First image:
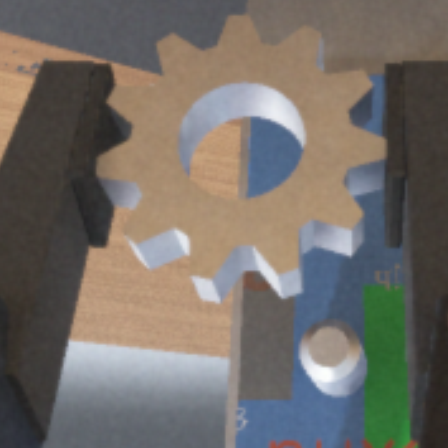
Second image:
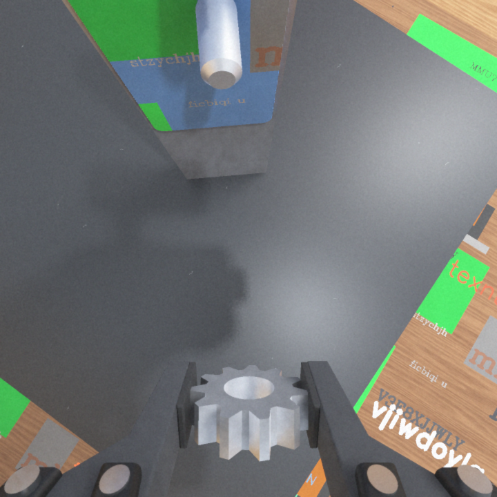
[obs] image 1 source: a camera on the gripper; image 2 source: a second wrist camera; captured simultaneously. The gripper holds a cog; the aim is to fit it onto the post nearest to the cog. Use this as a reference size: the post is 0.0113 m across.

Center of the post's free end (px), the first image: (328, 347)
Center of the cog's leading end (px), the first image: (248, 170)
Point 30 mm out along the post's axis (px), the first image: (308, 309)
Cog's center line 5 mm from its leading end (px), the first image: (244, 152)
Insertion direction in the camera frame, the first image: [0.09, 0.44, 0.89]
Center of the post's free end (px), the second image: (222, 80)
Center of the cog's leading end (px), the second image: (249, 386)
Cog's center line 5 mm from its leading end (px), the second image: (249, 406)
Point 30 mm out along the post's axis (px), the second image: (231, 188)
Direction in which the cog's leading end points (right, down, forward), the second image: [0.00, -1.00, 0.04]
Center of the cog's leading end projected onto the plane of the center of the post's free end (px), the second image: (224, 88)
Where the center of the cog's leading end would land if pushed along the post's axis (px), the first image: (327, 328)
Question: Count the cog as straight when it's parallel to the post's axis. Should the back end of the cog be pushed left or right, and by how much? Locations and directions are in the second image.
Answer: Right, 5°
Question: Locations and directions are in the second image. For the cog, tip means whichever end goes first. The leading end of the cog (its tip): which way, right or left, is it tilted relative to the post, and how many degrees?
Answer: Right, 5°
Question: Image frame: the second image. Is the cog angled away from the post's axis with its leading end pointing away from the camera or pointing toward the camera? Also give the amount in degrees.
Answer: Toward, 2°
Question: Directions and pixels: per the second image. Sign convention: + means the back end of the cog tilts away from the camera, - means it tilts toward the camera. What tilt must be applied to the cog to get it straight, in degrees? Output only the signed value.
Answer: -2
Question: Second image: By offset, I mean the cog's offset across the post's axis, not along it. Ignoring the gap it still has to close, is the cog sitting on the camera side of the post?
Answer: No
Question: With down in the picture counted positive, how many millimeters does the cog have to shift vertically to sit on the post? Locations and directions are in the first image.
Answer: 3.4 mm
